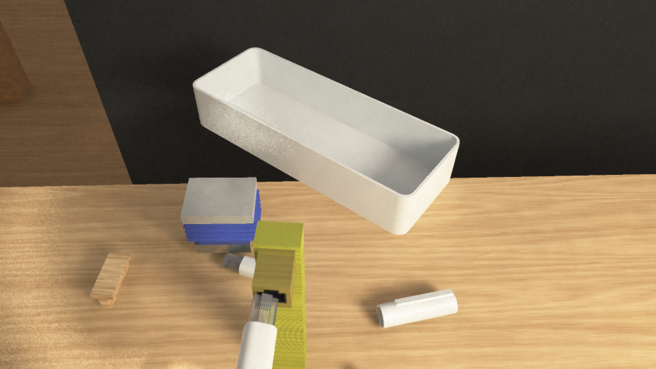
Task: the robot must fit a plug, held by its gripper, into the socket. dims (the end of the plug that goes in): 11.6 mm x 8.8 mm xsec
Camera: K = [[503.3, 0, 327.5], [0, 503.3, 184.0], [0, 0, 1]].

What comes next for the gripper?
Twist the plug 16 degrees anticlockwise, as seen from its back end. Move the plug 3 mm to the right. Then guide it straight in.

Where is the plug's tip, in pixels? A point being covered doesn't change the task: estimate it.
(265, 299)

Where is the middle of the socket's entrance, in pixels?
(272, 297)

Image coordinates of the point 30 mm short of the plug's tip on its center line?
(255, 360)

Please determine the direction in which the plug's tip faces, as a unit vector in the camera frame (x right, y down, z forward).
[0.06, -0.74, 0.67]

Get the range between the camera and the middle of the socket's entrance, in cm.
25.0 cm

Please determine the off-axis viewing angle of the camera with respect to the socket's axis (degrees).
59 degrees

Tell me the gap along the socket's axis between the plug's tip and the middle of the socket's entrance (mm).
1 mm

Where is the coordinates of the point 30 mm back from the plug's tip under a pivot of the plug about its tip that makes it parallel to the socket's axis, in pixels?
(255, 359)

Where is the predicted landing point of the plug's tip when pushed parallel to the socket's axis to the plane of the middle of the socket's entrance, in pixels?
(265, 296)

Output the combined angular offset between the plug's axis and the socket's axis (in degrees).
2 degrees
